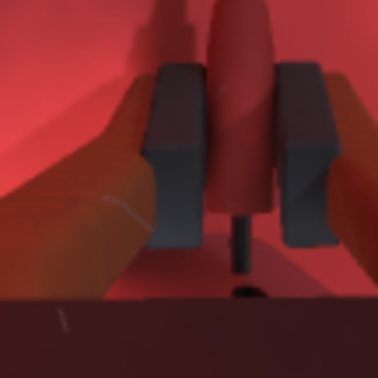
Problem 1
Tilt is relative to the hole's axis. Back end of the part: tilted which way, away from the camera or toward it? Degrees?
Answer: Away from the camera, 15°
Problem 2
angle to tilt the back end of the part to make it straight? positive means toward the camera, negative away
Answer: +15°
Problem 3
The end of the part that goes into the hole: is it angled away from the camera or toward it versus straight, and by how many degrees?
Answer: Toward the camera, 15°
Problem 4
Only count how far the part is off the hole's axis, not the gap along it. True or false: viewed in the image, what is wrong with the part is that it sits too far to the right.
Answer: False
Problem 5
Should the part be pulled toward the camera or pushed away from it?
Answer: pulled
